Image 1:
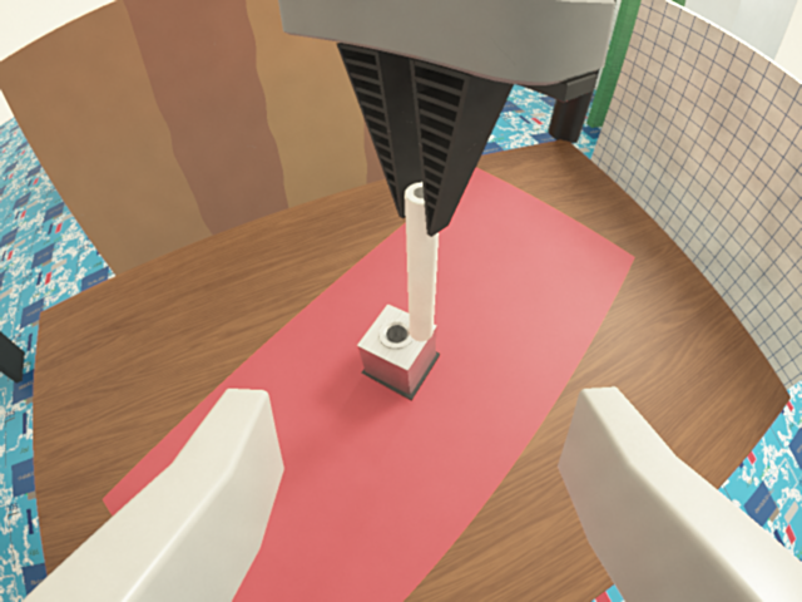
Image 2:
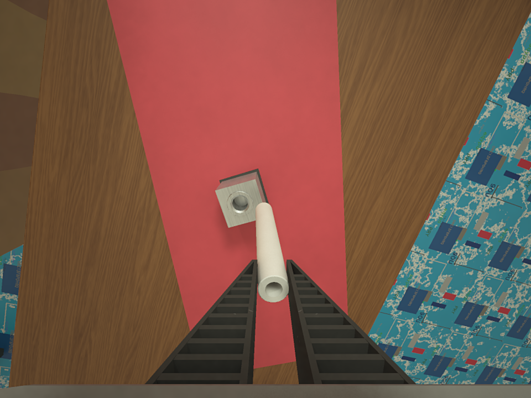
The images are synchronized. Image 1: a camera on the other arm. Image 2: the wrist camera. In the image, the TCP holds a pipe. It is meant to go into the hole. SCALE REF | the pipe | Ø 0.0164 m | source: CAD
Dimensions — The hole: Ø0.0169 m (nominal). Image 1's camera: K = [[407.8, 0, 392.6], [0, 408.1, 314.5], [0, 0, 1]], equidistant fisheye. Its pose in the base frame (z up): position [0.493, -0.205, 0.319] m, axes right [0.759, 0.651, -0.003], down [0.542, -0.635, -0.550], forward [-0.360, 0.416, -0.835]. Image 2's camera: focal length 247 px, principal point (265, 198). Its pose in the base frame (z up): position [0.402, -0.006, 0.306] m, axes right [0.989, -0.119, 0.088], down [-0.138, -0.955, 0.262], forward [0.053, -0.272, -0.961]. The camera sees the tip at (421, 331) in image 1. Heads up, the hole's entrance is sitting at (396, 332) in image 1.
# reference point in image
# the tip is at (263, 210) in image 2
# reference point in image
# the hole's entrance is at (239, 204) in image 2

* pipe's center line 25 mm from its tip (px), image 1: (421, 311)
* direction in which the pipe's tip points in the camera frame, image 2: [-0.05, -0.29, 0.96]
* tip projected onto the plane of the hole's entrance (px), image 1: (421, 351)
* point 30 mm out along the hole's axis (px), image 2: (236, 213)
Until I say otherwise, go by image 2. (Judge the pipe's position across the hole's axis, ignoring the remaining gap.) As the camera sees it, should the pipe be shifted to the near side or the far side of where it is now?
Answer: the far side
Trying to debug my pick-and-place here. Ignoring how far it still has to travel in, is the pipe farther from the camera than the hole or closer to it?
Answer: Closer
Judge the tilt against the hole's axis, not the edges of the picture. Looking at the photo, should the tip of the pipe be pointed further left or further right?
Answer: It should be pointed further right.
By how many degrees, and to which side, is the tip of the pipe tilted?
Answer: 3° to the left
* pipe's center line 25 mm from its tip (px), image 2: (264, 219)
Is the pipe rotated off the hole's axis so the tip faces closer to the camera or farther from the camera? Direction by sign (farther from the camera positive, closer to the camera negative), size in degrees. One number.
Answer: 1
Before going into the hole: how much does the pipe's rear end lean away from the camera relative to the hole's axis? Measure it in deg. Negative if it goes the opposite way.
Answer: -1
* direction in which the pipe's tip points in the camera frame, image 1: [0.05, 0.56, 0.83]
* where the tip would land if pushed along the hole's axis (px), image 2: (263, 202)
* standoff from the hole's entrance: 26.4 mm
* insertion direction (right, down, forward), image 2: [0.00, -0.29, 0.96]
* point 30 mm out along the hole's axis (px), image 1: (393, 309)
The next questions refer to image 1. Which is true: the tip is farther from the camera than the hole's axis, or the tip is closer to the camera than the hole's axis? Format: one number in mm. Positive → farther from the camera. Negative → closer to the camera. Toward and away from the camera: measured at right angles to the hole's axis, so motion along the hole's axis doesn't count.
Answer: -18.9
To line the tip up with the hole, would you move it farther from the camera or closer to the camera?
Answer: farther
